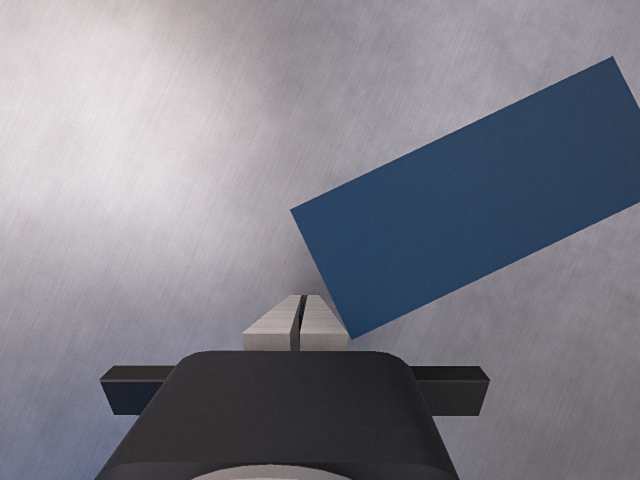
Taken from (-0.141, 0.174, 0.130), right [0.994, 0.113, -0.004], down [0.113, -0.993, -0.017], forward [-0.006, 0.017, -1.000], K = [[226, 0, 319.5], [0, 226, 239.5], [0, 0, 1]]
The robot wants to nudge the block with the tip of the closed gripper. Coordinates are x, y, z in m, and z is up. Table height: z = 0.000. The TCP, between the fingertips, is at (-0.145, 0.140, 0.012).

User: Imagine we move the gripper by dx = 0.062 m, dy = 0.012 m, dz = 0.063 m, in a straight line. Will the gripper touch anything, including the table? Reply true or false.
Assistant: true
